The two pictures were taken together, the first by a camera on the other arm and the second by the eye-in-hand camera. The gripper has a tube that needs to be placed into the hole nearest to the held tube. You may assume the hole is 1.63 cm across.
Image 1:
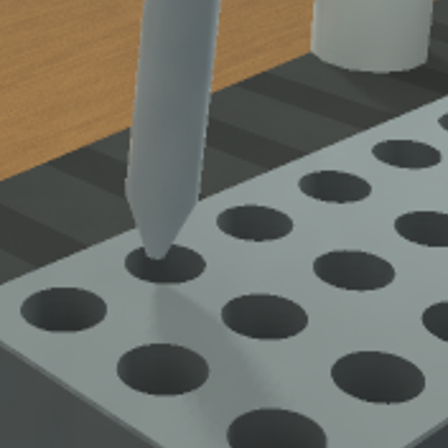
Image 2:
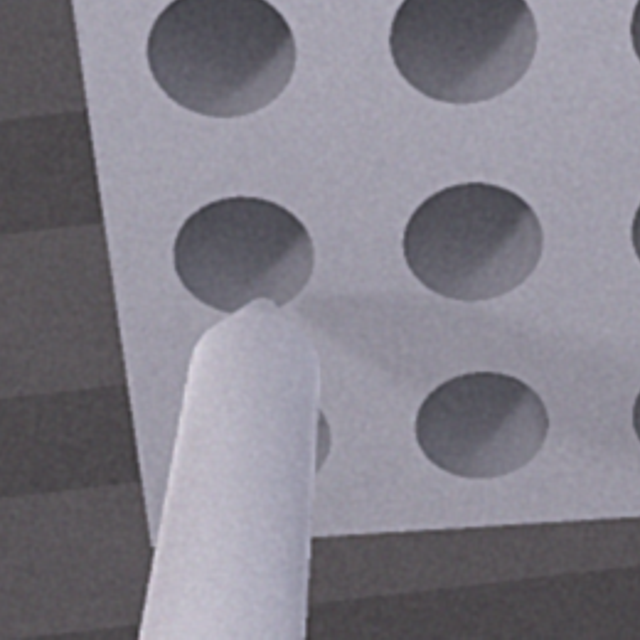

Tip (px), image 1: (155, 255)
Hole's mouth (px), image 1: (165, 263)
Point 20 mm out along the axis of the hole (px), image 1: (168, 172)
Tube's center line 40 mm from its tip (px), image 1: (176, 59)
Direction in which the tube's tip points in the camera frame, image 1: [-0.09, 0.95, 0.31]
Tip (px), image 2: (262, 311)
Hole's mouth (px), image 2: (243, 256)
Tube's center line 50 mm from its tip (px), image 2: (228, 594)
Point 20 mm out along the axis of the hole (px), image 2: (232, 362)
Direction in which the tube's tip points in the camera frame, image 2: [-0.04, -0.34, 0.94]
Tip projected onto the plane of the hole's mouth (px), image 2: (264, 289)
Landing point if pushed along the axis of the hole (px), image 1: (155, 275)

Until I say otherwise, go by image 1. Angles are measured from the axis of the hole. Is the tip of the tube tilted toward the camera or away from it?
toward

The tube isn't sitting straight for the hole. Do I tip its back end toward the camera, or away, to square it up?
Toward

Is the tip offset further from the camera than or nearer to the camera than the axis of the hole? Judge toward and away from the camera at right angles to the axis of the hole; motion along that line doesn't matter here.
Nearer

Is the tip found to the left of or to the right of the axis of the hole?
Left

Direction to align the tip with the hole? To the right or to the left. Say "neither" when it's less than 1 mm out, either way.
Right

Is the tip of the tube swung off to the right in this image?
No.
